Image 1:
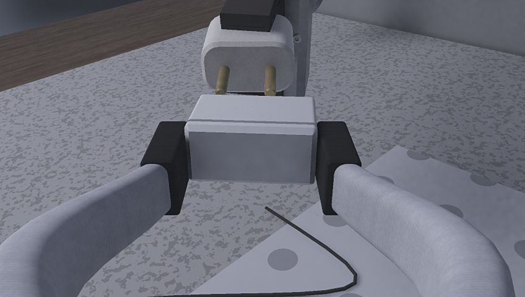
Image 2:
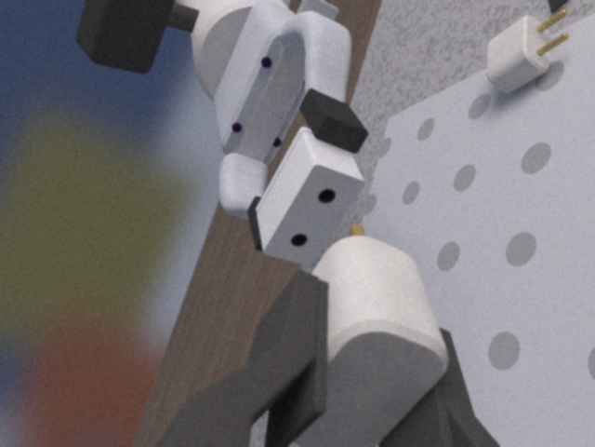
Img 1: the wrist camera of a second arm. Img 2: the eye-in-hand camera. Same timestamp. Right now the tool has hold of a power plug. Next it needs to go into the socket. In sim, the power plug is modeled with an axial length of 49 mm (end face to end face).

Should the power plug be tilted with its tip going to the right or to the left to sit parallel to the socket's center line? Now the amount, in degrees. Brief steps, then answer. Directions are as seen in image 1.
Tip at (245, 93)
30 mm back along its center line: (248, 57)
If it were straight, that would be at (252, 69)
The difference has a component of 5.8 px to the left
At about 2.3 px/mm, that's 5.8 / 2.3 = 2.5 mm
Its tail end leans asin(2.5 / 30) = 5° that way, so its tip points to the right
Answer: left, 5 degrees
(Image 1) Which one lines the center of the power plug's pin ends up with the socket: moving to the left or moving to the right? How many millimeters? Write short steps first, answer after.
Tip at (245, 93), socket at (257, 121)
Gap along the axis ≈ 24.8 mm
Pushed straight in, it lands at (237, 120)
Its miss has a component of 19.0 px to the left
Scale that way ≈ 3.0 px/mm
Offset = 19.0 / 3.0 = 6.3 mm
Answer: right, 6.3 mm
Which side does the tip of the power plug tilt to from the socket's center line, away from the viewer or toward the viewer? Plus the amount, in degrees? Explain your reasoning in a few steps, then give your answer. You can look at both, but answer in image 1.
Tip at (245, 93)
30 mm back along its center line: (248, 57)
If it were straight, that would be at (252, 69)
The difference has a component of 12.0 px toward the viewer
At about 2.22 px/mm, that's 12.0 / 2.22 = 5.4 mm
Its tail end leans asin(5.4 / 30) = 10° that way, so its tip points away from the viewer
Answer: away, 10 degrees
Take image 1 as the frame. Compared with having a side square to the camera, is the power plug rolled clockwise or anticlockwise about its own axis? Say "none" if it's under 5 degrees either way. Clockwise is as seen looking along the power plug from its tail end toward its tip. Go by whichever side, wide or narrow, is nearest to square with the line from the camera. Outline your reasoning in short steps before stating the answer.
Across its tip, its midline runs from (215, 93) to (275, 93)
Square to the camera, that would run from (214, 90) to (275, 97)
So it's rolled about 7° clockwise
Answer: clockwise
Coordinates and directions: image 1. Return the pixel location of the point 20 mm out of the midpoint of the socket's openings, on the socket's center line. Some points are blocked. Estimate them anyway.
(261, 99)
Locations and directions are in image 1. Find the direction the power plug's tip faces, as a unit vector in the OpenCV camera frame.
[-0.03, 0.62, -0.78]
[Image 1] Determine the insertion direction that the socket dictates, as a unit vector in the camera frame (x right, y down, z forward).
[-0.07, 0.46, -0.89]
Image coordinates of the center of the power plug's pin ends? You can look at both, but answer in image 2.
(339, 255)
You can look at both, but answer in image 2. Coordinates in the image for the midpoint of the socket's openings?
(312, 218)
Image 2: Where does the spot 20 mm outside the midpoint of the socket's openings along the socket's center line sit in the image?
(325, 260)
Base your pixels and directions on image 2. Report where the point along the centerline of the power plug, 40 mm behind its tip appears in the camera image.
(354, 364)
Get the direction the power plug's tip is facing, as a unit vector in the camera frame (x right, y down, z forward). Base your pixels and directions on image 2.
[-0.01, -0.52, 0.86]
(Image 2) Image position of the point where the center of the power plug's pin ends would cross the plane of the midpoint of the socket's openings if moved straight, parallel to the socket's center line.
(321, 203)
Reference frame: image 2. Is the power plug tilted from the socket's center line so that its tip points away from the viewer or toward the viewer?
away
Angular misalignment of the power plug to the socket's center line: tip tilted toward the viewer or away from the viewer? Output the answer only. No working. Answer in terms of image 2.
away
